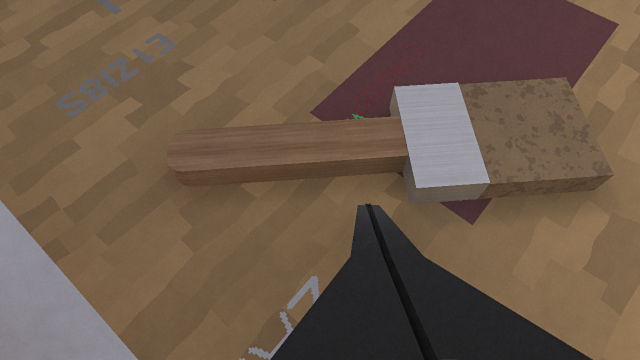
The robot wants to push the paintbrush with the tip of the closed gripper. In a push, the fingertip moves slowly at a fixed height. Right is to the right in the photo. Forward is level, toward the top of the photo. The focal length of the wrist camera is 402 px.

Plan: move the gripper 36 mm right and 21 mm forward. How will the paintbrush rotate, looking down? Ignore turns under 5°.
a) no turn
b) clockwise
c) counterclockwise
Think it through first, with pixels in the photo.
The push goes from (367, 214) to (459, 162).
In the photo, it goes mostly right.
The center of mass is at (416, 142).
The push's line passes below the center of mass.
Pushing right, below the center of mass, turns it counterclockwise.
Answer: c

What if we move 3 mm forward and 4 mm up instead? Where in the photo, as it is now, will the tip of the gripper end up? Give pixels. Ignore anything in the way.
(367, 201)
